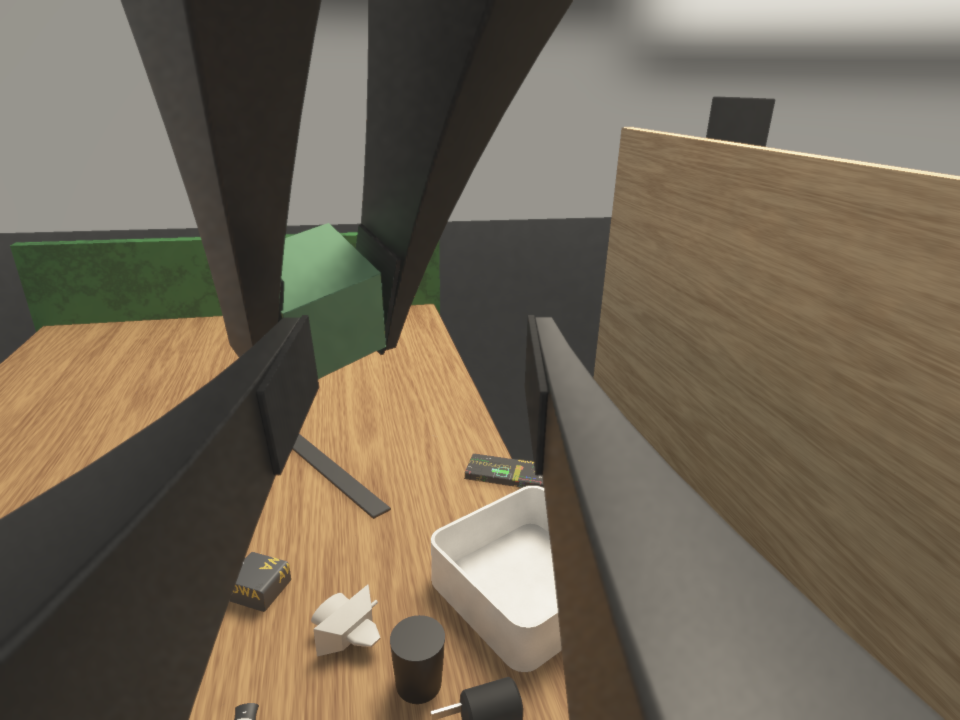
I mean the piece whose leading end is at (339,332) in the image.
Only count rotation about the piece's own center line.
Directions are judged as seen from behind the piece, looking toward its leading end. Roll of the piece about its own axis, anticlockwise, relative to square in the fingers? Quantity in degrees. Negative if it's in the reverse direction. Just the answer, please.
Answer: -13

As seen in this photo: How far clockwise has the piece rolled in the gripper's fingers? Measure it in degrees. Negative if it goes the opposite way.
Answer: -13

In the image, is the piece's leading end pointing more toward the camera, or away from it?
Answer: Toward
